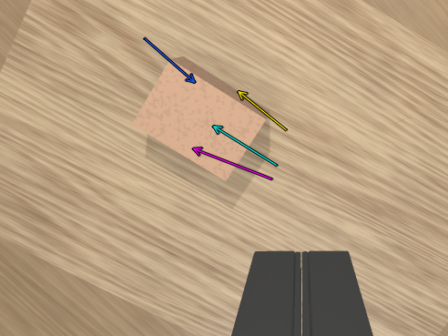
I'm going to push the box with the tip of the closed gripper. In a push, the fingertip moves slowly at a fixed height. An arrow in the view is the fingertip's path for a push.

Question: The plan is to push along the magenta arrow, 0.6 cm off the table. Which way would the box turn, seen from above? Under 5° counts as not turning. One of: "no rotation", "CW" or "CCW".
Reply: CW
